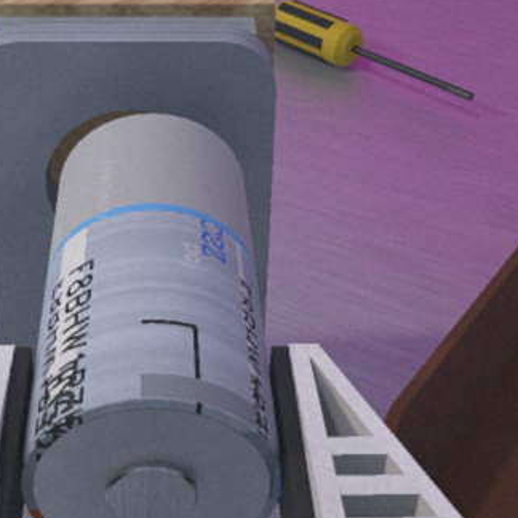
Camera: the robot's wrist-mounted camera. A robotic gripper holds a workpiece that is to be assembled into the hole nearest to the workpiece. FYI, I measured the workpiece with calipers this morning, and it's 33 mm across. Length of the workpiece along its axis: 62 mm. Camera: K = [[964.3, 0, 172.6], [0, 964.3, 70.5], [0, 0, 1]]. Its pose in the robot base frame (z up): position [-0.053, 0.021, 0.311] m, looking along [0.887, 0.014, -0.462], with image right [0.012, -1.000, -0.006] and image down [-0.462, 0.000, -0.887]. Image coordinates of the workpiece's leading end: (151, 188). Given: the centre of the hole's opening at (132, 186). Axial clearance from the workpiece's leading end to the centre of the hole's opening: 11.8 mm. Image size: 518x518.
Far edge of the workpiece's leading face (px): (146, 258)
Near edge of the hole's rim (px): (137, 110)
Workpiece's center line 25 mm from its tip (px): (151, 287)
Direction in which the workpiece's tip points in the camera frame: [-0.02, -0.51, 0.86]
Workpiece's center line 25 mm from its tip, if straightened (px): (146, 279)
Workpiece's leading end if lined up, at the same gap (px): (129, 222)
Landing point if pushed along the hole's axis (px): (153, 153)
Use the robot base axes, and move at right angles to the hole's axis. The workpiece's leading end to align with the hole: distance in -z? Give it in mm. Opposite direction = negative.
7.5
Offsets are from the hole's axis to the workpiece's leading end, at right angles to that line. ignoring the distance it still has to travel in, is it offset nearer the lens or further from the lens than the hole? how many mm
nearer the lens, 7.8 mm
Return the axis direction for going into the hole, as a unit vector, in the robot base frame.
[1.00, 0.00, 0.00]
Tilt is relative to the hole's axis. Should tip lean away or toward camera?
away
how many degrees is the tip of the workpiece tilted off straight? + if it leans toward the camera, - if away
+3°
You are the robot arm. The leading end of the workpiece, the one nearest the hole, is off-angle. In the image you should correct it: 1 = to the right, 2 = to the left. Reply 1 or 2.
1
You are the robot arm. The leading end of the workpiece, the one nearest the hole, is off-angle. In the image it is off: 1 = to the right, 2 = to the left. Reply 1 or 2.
2
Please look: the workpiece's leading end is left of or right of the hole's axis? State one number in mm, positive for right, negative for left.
3.6
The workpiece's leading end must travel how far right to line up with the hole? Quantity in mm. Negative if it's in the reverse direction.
-3.6
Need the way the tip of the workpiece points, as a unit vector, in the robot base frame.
[1.00, 0.03, 0.06]
